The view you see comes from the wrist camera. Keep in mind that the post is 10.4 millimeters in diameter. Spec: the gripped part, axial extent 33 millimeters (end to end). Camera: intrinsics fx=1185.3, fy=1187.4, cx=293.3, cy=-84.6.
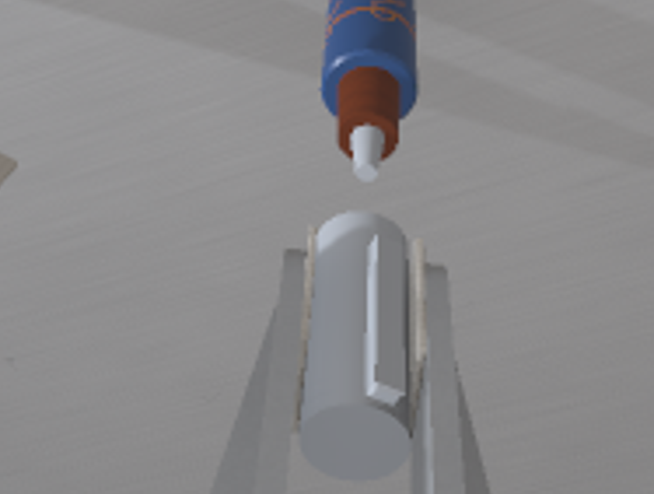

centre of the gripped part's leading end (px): (361, 245)
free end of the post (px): (366, 173)
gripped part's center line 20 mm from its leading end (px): (357, 358)
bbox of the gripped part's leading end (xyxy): [315, 210, 407, 280]
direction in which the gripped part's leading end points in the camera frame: [0.07, -0.46, 0.88]
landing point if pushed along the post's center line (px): (363, 198)
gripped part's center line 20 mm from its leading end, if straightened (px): (357, 358)
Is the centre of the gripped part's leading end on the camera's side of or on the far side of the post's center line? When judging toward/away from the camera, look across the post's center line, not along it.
far side
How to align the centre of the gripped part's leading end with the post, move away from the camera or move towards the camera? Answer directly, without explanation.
towards
